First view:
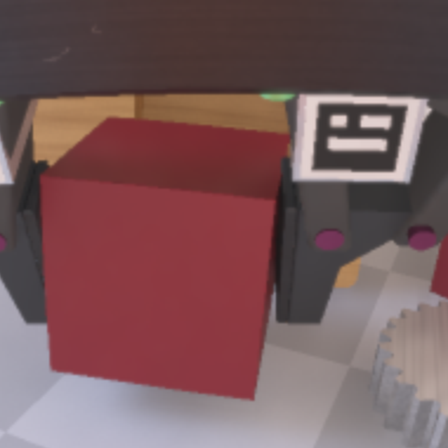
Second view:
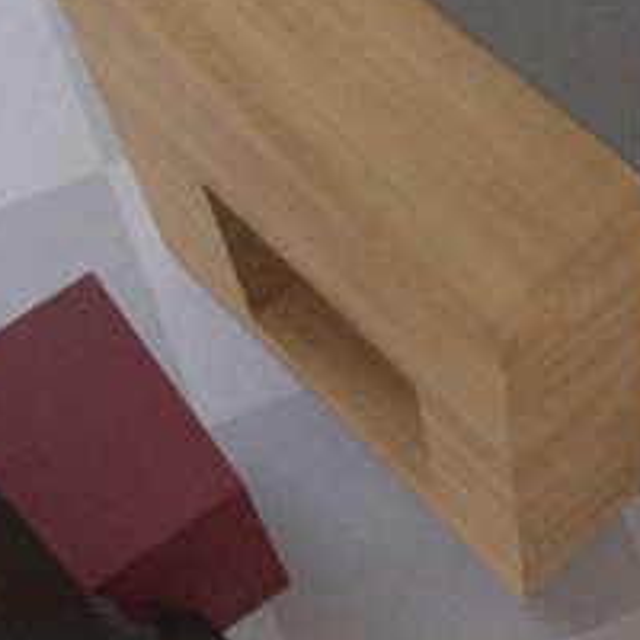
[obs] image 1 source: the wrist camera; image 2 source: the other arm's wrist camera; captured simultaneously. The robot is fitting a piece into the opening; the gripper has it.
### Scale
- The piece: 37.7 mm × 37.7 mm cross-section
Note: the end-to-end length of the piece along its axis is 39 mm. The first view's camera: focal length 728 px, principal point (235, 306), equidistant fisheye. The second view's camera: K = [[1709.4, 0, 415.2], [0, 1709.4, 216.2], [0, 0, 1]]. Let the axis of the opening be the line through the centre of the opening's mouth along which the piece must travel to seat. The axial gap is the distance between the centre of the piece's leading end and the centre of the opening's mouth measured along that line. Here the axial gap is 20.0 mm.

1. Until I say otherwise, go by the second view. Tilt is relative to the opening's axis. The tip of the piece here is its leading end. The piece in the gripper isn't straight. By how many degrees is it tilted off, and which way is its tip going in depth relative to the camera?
3°, tip toward the camera
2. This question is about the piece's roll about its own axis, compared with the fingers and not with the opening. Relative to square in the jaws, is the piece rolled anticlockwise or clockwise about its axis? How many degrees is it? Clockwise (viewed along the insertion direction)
Clockwise, 4 degrees
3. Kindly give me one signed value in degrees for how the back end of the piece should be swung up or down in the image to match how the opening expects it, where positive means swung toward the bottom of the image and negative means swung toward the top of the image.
+7°
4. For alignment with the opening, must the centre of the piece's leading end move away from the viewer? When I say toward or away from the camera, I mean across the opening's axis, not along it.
No
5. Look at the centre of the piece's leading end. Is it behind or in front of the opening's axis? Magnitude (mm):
Behind, 6 mm
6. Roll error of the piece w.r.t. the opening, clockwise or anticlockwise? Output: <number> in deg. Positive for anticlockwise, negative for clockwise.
1
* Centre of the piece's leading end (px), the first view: (193, 209)
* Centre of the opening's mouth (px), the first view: (219, 164)
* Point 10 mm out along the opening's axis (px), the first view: (218, 178)
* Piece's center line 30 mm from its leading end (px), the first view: (162, 270)
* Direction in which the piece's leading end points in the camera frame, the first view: [0.13, -0.48, 0.87]
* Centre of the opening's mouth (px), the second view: (324, 348)
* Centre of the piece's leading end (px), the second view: (195, 432)
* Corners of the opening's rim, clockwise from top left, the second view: (200, 179), (414, 383), (439, 504), (253, 320)
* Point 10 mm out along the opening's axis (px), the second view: (269, 396)
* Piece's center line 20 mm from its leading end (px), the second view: (68, 517)
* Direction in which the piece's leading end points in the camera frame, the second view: [0.81, -0.54, 0.23]
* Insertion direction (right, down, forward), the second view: [0.73, -0.62, 0.29]
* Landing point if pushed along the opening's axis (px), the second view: (305, 337)
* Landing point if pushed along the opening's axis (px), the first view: (197, 178)
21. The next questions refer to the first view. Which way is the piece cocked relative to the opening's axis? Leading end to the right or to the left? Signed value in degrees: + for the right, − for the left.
7
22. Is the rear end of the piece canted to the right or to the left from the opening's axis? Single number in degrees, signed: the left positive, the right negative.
7
